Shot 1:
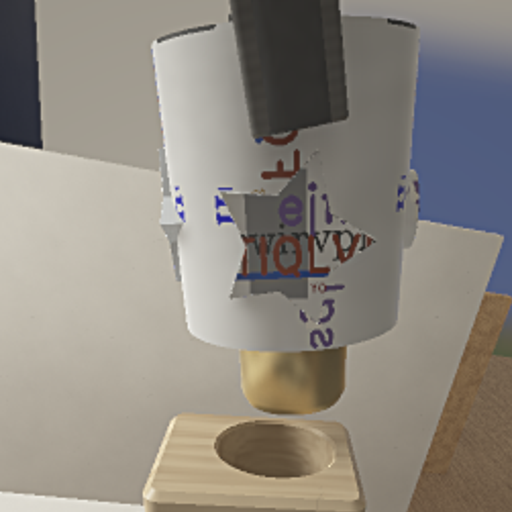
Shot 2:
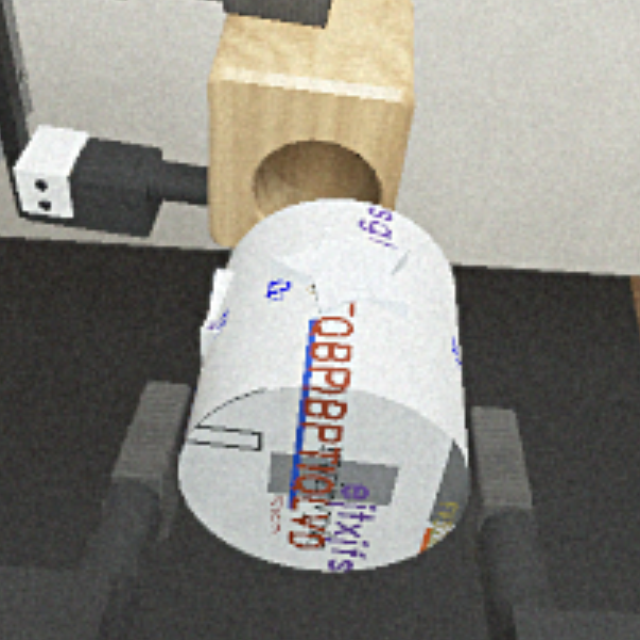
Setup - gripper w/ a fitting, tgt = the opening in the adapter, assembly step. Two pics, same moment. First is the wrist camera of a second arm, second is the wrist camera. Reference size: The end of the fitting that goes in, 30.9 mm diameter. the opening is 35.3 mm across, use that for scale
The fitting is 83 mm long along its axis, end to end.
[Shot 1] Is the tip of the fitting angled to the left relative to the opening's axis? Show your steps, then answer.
Tip at [293, 395]
50 mm back along its center line: [289, 211]
If it were straight, that would be at [309, 211]
The difference has a component of 19.9 px to the left
At about 3.94 px/mm, that's 19.9 / 3.94 = 5.1 mm
Its rear end leans asin(5.1 / 50) = 6° that way, so its tip points to the right
Answer: No
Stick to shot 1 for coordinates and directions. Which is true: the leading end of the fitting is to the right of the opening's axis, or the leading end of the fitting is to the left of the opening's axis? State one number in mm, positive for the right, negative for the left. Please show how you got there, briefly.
Tip at [293, 395], opening at [276, 446]
Gap along the axis ≈ 12.9 mm
Pushed straight in, it lands at [290, 434]
Its miss has a component of 13.4 px to the right
Scale that way ≈ 3.24 px/mm
Offset = 13.4 / 3.24 = 4.1 mm
Answer: 4.1
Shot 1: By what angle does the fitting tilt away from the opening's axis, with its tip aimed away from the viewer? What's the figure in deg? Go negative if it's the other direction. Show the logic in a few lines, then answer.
If it were straight, the fitting would be seen about 68° from end-on
It's seen about 67° from end-on
Its rear end leans 68 - 67 = 1° toward the viewer, so its tip points away from the viewer
Answer: 1
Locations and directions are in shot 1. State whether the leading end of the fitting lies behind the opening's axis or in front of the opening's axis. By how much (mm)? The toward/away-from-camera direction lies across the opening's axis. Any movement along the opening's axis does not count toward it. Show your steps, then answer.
Shot 1: tip at [293, 395], opening at [276, 446]
Shot 2: tip at [343, 244], opening at [316, 197]
Let g be the gap along the axis, d the offset away from shot 1's camera, and s the offset to the right in shot 1
s ≈ 4.1 mm
In shot 1 it looks 15.5 mm out along the axis: 0.89 g + 0.46 d - 0.01 s = 15.5
In shot 2 it looks 8.7 mm across the axis (right is positive): 1.0 d - 0.04 s = 8.7
Solving: g = 12.9 mm, d = 8.9 mm
Answer: Behind, 8.9 mm
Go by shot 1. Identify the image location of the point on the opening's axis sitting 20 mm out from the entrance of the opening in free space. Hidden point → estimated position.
[280, 383]
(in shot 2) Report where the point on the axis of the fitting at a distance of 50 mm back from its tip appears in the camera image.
[333, 372]
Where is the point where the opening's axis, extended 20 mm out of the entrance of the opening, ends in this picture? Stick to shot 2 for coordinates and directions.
[311, 245]
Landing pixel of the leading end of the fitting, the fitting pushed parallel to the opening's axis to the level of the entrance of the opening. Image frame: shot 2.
[345, 213]
